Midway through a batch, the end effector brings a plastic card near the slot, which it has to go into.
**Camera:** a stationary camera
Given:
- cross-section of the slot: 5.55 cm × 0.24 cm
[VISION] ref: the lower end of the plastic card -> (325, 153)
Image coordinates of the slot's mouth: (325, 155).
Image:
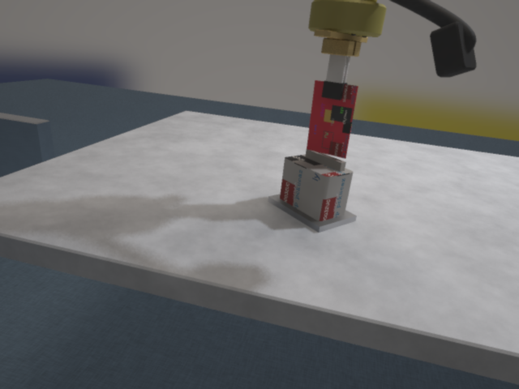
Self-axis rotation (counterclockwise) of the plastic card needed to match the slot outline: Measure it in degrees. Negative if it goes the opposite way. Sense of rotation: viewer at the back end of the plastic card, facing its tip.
-19.2
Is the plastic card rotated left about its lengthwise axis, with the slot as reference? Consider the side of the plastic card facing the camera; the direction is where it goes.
No
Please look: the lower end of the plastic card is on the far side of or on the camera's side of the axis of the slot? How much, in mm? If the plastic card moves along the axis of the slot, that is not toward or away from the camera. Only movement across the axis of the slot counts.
Unclear from this view: probably between 3.0 mm to the camera's side and 16.0 mm to the far side. A closer look or another angle would help.
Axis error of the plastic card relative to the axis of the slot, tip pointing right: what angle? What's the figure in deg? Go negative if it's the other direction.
1.2
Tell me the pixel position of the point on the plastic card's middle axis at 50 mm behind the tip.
(331, 114)
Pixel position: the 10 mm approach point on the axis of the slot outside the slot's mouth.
(326, 147)
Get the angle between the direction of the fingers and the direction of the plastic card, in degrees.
1.9°
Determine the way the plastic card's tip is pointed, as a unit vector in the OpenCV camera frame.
[-0.06, 0.91, 0.42]
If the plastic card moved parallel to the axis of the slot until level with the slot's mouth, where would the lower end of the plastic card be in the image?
(325, 155)
